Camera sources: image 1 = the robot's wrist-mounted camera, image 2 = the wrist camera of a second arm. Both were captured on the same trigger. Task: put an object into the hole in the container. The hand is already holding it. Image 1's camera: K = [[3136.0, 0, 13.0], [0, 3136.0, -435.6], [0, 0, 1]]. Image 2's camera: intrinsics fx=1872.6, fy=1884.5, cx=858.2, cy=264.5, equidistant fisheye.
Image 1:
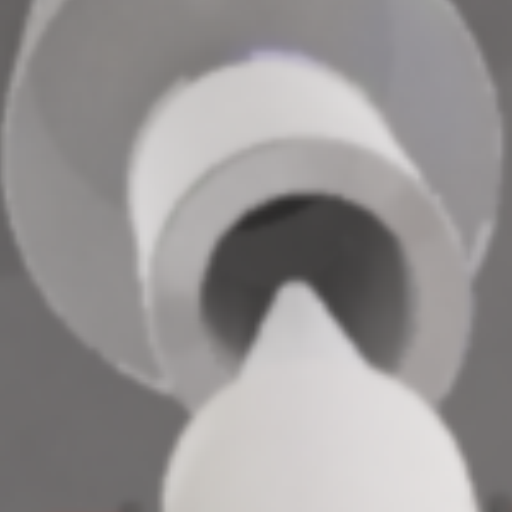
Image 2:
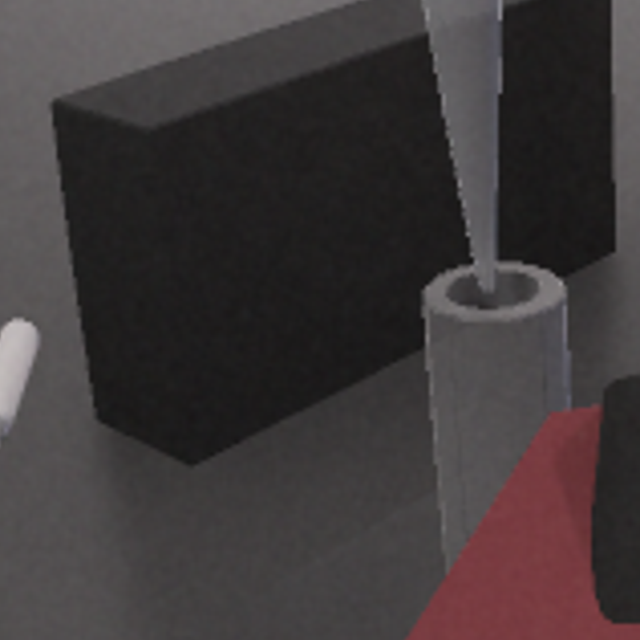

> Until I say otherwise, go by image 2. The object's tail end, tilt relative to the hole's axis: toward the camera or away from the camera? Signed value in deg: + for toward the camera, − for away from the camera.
+2
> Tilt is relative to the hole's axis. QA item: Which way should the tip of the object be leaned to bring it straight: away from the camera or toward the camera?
The tip should be leaned 2° toward the camera.
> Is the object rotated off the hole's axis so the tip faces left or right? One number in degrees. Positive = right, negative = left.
+2
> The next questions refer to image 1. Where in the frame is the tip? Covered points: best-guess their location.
(295, 301)
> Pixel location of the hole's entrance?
(309, 302)
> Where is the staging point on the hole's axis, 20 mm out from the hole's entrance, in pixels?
(338, 377)
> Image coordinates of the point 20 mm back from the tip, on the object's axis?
(304, 390)
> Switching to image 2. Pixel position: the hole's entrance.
(493, 289)
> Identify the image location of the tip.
(487, 288)
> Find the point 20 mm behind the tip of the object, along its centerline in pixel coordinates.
(473, 130)
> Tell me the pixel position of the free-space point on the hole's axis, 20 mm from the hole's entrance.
(485, 128)
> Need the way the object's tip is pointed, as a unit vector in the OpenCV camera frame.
[0.00, 0.90, 0.43]
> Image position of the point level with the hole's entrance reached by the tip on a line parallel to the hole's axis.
(487, 289)
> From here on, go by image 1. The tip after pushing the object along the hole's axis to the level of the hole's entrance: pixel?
(295, 300)
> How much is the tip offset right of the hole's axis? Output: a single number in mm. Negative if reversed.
-0.7
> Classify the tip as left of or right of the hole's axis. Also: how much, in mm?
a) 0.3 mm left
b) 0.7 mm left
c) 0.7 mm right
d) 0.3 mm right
b
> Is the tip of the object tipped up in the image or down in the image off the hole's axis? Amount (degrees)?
2° up
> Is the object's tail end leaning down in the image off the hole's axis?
Yes
